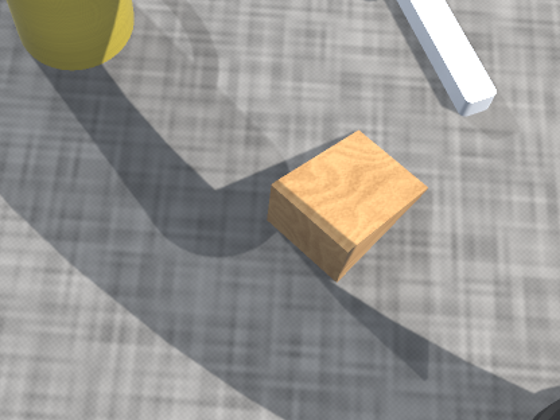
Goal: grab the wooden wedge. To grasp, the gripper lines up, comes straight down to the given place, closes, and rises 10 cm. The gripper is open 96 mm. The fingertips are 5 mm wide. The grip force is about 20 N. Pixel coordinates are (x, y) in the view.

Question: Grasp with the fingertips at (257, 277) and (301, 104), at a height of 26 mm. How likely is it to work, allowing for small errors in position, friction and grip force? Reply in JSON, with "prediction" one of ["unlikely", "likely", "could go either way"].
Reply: {"prediction": "unlikely"}
